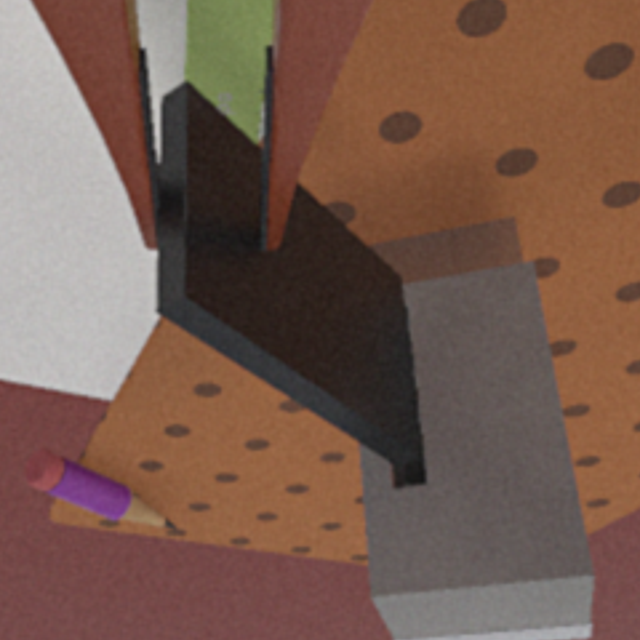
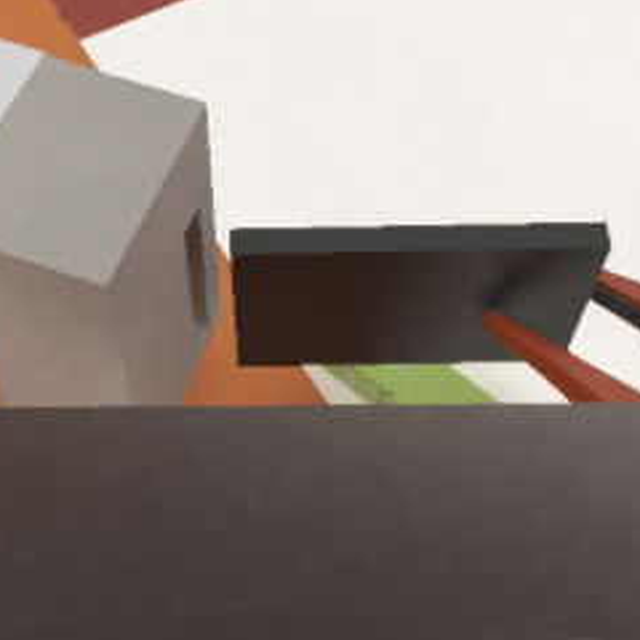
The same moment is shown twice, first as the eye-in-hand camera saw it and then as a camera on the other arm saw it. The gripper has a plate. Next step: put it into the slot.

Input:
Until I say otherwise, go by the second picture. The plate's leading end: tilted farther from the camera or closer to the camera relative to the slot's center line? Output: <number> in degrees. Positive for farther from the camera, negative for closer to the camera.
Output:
-11

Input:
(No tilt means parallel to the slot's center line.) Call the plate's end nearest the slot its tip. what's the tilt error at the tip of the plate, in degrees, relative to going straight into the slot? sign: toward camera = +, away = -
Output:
+11°

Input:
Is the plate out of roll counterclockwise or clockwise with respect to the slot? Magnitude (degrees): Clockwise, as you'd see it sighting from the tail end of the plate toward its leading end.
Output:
0°

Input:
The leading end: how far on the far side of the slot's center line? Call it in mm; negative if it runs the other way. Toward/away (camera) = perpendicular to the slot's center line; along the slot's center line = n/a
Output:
0.2

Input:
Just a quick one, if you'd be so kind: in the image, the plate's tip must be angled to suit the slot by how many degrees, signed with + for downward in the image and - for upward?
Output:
-19°

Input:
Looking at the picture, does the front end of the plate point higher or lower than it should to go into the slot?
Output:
lower

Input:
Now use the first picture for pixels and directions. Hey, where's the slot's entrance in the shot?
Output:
x=400, y=391

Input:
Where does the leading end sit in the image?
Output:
x=399, y=368

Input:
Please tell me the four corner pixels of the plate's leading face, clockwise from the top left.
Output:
x=378, y=287, x=402, y=277, x=423, y=458, x=397, y=467

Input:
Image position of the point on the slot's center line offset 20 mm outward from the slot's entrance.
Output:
x=387, y=346

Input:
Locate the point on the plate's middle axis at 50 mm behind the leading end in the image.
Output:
x=265, y=262

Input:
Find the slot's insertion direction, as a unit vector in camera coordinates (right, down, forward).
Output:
[0.31, 0.44, 0.85]

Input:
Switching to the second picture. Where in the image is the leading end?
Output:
x=234, y=302

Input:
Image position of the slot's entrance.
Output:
x=198, y=284

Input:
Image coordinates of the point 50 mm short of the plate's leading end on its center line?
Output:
x=462, y=298

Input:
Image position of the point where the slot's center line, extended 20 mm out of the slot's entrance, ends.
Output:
x=283, y=312

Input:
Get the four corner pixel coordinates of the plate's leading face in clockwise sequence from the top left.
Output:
x=229, y=228, x=237, y=343, x=237, y=367, x=229, y=254

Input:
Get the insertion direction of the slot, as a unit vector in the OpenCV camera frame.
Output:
[-0.93, -0.30, 0.21]

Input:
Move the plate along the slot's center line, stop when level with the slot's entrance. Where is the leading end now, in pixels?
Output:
x=196, y=290

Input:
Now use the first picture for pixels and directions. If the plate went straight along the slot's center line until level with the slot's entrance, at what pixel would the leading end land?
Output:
x=405, y=387
